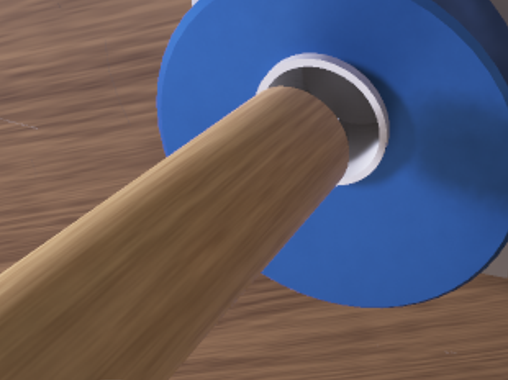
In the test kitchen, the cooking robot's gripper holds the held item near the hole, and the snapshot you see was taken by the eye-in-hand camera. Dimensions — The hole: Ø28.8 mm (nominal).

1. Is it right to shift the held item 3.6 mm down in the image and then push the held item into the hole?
No. Tilt the held item's tail end 7 degrees right and 3 degrees down in the image, pivoting on its tip. Then make that move, and guide it straight in.
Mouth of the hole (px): [321, 126]
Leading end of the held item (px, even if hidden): [300, 139]
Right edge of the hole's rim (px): [379, 127]
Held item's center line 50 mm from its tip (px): [179, 249]
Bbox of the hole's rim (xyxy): [261, 66, 379, 179]
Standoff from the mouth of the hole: 15.2 mm
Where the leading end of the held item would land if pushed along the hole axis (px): [317, 112]
